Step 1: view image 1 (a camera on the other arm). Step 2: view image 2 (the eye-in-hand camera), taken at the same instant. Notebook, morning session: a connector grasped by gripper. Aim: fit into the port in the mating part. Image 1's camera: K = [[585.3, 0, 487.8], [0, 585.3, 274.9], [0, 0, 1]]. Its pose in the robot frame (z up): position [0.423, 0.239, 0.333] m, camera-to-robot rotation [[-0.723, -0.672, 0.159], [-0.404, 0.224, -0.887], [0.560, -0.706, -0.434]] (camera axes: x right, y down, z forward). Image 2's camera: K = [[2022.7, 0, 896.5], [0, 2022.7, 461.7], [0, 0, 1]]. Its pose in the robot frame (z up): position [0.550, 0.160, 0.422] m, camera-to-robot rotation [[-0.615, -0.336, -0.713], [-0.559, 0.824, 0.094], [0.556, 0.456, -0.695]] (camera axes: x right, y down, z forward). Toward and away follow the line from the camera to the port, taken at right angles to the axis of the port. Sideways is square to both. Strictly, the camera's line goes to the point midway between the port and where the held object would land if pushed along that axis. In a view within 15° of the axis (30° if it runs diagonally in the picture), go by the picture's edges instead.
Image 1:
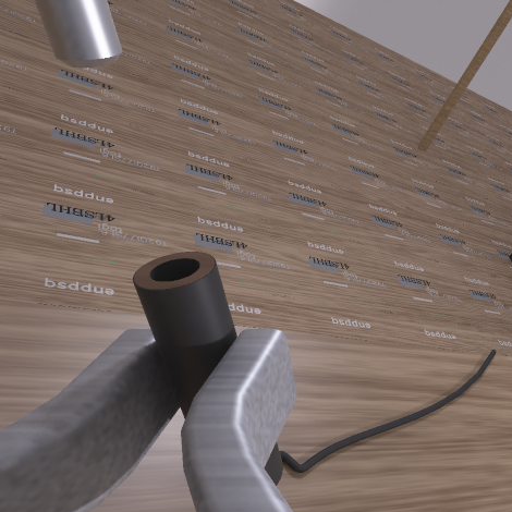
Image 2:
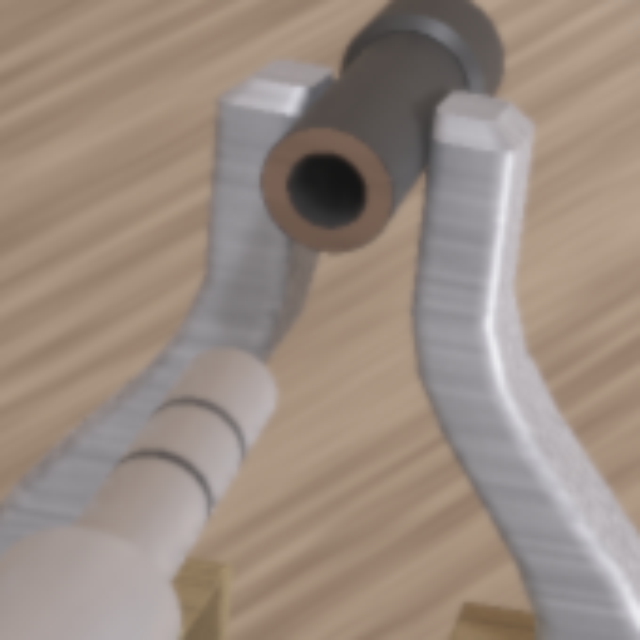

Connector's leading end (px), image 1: (92, 63)
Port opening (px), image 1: (175, 269)
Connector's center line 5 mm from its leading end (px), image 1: (76, 13)
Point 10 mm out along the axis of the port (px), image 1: (154, 205)
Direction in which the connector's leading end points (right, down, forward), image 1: [-0.01, 0.84, 0.53]
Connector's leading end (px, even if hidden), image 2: (233, 384)
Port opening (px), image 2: (327, 190)
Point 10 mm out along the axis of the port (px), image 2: (294, 231)
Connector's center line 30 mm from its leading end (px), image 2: (85, 608)
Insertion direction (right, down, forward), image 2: [0.00, -0.43, 0.90]
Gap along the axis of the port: 29.0 mm
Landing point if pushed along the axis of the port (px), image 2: (337, 243)
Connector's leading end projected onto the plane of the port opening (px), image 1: (168, 286)
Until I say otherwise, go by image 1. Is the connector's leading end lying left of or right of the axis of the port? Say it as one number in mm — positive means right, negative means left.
-1.4
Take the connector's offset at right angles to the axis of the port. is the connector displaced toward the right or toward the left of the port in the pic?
toward the left
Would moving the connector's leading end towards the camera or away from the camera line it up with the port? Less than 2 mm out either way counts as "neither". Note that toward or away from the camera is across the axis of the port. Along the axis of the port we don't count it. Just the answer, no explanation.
Away
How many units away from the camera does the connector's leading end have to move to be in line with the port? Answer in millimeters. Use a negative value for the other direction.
4.3
